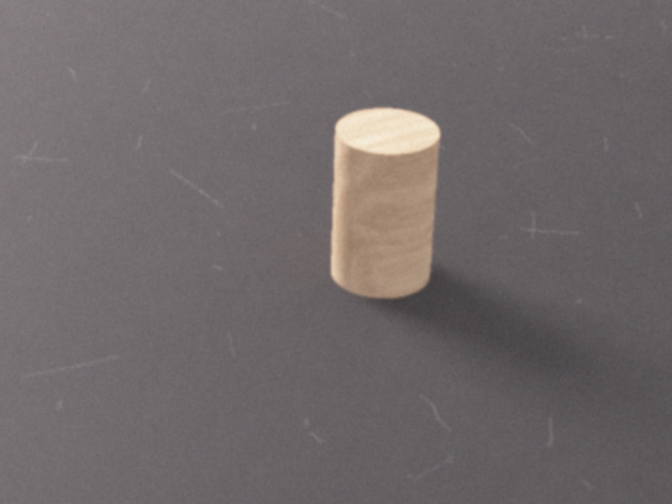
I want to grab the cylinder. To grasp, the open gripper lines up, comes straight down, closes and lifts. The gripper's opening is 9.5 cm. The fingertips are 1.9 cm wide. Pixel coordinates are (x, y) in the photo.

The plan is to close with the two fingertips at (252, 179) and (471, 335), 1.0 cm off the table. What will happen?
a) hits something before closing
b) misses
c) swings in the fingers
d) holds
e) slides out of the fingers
d
